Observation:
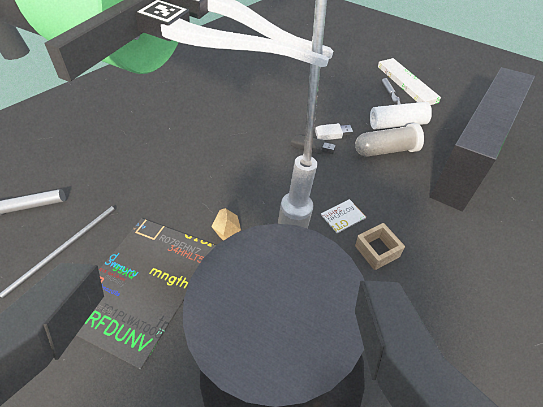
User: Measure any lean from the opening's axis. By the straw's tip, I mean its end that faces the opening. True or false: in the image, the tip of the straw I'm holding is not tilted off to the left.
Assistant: True

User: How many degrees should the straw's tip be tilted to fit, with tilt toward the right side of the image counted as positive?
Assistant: -6°

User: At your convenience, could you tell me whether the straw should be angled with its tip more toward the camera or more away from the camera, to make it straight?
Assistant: Away

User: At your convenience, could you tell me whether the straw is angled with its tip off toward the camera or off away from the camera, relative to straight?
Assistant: Toward

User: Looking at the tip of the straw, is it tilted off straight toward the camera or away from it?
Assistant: Toward
